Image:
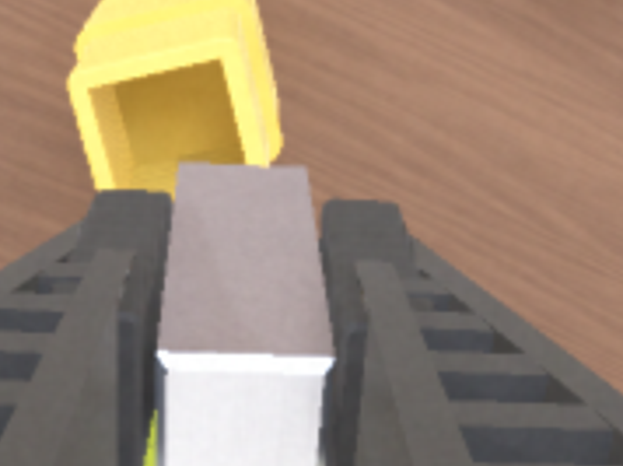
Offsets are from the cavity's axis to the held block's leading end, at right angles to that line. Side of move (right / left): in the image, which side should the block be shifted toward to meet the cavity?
Left
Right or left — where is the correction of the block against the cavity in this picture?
Left
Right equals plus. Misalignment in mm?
9.7 mm
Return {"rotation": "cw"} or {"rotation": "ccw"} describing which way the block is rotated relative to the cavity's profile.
{"rotation": "cw"}
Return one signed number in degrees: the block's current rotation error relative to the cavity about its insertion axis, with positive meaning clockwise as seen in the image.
15
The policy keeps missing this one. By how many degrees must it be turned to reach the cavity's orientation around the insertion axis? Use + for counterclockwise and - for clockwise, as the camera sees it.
15°
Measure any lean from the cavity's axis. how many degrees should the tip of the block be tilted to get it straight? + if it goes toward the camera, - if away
-3°
